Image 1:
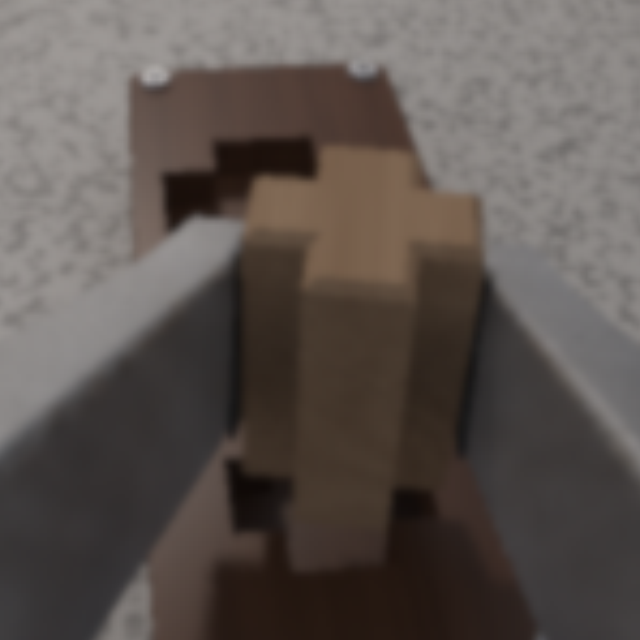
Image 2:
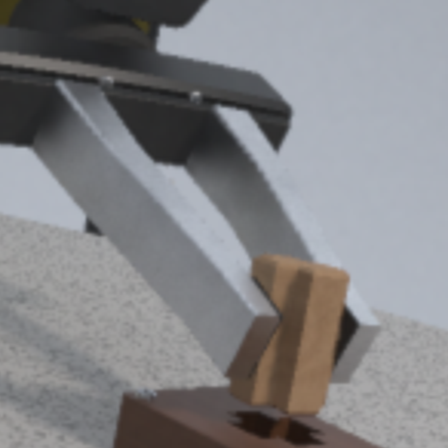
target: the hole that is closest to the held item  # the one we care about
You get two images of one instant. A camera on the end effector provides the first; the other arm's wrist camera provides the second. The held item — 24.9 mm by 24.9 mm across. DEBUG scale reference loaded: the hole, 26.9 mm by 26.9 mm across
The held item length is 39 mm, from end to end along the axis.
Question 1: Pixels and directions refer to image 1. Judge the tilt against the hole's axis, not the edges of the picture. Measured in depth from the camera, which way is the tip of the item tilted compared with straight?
Away from the camera
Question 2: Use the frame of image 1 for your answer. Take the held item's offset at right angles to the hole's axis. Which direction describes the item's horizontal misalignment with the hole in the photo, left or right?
Right
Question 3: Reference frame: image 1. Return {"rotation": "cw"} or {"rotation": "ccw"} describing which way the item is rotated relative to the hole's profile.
{"rotation": "cw"}
